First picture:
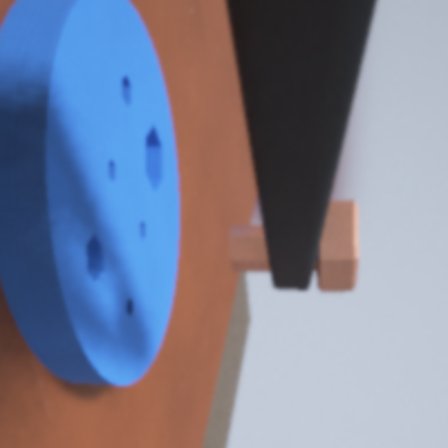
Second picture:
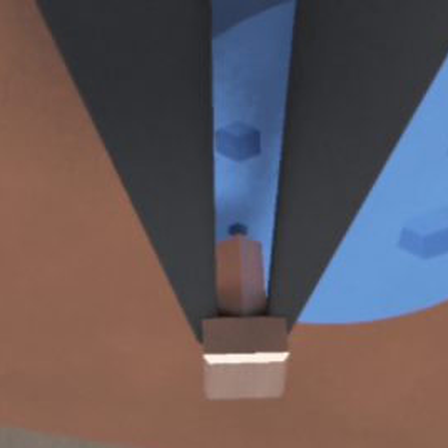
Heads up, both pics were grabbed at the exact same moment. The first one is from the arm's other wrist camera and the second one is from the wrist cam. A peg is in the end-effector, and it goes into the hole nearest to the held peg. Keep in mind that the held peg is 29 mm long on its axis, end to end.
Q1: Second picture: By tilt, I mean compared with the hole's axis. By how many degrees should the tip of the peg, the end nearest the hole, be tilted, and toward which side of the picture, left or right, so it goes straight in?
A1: 4° to the right
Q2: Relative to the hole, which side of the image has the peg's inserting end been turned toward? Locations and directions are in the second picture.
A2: Left
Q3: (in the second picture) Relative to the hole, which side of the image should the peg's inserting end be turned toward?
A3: Right
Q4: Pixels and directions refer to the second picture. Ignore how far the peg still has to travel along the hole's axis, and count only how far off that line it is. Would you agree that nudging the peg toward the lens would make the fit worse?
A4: Yes
